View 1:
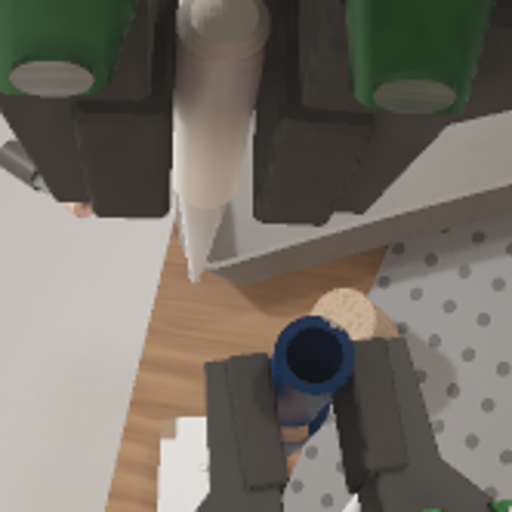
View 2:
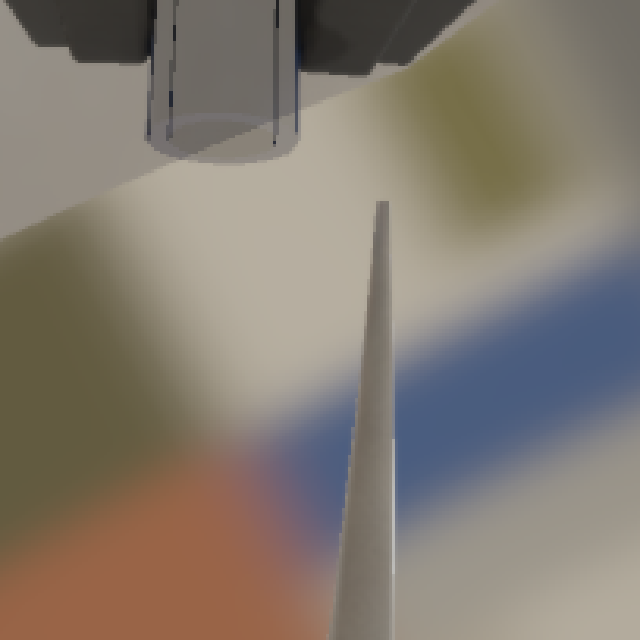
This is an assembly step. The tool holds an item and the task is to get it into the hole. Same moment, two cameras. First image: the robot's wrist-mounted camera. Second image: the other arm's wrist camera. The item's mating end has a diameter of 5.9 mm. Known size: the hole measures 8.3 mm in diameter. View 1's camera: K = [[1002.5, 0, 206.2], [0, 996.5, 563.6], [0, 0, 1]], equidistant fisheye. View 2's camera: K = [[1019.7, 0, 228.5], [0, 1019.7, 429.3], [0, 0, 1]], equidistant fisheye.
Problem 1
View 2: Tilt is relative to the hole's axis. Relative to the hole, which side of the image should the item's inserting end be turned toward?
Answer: Left
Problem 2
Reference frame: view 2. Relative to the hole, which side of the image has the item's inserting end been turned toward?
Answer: Right
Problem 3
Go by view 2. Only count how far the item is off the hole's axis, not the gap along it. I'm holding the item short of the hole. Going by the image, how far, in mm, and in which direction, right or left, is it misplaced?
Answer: 13.3 mm, right
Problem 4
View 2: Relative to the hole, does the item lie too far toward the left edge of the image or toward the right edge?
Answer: It lies too far toward the right edge.
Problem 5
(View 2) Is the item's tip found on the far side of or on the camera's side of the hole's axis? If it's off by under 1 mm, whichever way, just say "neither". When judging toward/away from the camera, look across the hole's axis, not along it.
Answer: far side
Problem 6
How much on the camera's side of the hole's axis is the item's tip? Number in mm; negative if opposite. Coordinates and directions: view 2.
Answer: -15.3
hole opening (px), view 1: (314, 355)
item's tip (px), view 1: (194, 279)
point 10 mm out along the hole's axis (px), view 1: (323, 340)
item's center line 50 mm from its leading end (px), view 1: (209, 145)
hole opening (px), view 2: (222, 140)
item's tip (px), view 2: (383, 202)
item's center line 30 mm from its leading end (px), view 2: (367, 538)
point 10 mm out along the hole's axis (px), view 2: (218, 266)
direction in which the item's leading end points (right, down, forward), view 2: [0.06, -1.00, 0.08]
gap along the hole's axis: 0.2 mm
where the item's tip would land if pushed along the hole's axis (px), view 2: (383, 200)
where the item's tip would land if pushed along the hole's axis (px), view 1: (194, 279)
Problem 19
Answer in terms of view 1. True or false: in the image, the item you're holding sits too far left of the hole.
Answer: True
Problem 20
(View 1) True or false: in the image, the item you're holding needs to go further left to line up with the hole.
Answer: False
